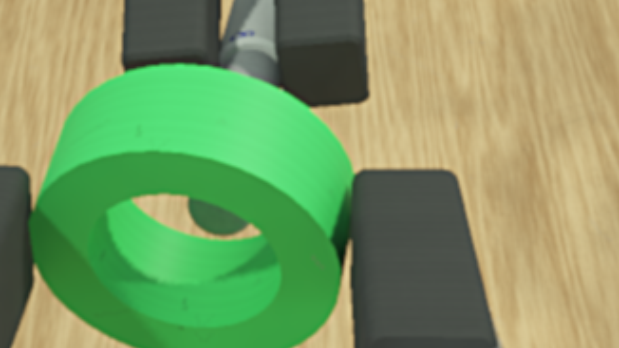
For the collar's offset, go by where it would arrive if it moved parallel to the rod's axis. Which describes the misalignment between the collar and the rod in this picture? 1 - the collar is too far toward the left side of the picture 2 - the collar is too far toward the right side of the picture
1
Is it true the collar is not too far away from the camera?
Yes
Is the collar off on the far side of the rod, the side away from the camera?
No
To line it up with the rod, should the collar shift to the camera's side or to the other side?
the other side
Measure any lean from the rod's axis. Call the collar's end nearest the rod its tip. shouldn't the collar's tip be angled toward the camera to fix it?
no
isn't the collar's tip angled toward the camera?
yes
